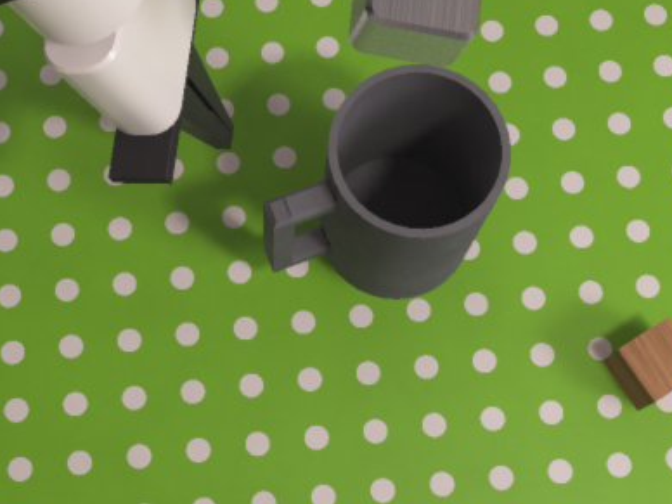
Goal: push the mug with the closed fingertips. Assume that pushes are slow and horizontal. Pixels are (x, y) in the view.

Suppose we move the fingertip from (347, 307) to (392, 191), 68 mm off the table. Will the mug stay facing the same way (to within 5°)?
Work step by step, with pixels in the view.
In the view, it goes mostly up.
The center of mass is at (390, 200). Projected to the push's height, it's at (395, 184).
The push's line passes through the center of mass.
Pushing up, through the center of mass, slides it with almost no turn.
Answer: Yes
